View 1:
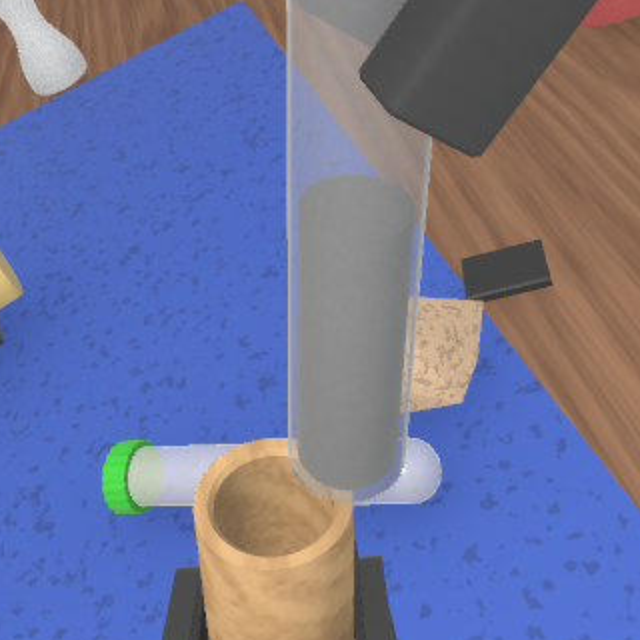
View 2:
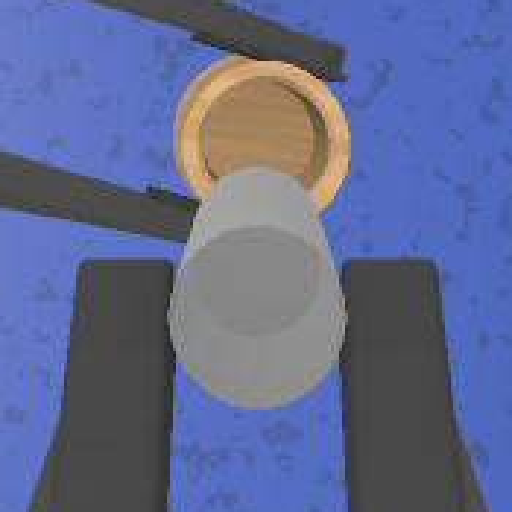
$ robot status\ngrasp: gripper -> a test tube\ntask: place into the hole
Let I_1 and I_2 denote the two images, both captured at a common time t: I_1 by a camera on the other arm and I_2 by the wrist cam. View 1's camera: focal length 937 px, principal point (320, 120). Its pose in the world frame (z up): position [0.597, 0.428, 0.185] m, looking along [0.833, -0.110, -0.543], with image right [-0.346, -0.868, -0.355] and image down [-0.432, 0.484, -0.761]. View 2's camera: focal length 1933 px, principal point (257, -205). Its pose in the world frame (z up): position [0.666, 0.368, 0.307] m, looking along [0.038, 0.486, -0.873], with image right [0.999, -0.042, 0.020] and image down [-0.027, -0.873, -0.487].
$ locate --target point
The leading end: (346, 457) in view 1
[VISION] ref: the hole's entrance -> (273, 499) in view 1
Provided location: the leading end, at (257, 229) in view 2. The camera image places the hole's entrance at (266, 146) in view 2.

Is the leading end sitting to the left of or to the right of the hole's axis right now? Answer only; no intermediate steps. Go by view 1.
Right
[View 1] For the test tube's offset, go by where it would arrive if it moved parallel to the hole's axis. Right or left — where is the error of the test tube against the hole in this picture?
Right
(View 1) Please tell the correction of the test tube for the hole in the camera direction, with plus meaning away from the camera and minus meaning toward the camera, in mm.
-1.4 mm
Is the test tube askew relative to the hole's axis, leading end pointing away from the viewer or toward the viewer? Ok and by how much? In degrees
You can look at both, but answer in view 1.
1.4° away
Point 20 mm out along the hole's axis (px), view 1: (265, 376)
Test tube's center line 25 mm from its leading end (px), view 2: (257, 255)
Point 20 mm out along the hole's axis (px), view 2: (273, 152)
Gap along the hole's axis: 5.0 mm
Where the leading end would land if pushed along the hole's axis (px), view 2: (256, 226)
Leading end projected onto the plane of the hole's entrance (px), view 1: (347, 486)
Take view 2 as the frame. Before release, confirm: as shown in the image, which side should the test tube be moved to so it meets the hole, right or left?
Right
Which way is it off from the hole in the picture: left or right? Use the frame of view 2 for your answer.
Left
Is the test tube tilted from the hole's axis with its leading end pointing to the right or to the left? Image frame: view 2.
Right
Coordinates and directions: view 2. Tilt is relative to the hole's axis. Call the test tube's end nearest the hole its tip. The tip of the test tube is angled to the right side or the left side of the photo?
It is angled to the right side.
